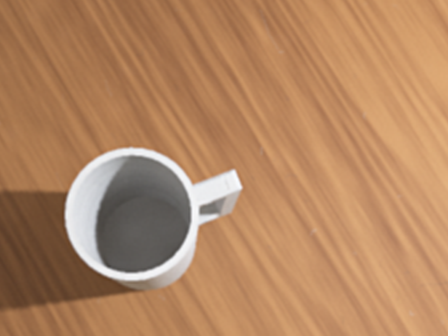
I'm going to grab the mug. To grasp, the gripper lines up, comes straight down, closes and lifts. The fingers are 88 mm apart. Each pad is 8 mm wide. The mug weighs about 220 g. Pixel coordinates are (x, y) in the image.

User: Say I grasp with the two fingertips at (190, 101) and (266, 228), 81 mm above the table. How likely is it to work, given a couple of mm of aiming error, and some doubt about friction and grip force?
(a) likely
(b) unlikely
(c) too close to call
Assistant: a
